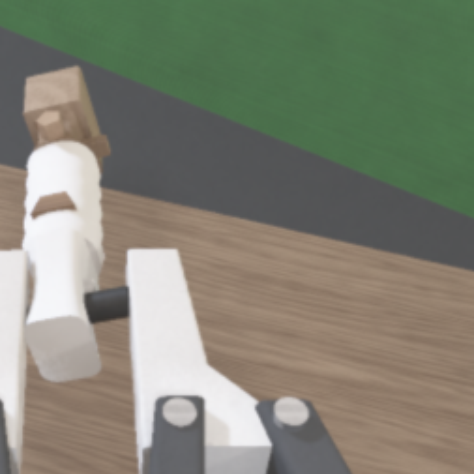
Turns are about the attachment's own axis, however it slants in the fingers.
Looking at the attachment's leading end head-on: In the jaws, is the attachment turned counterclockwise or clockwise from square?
clockwise
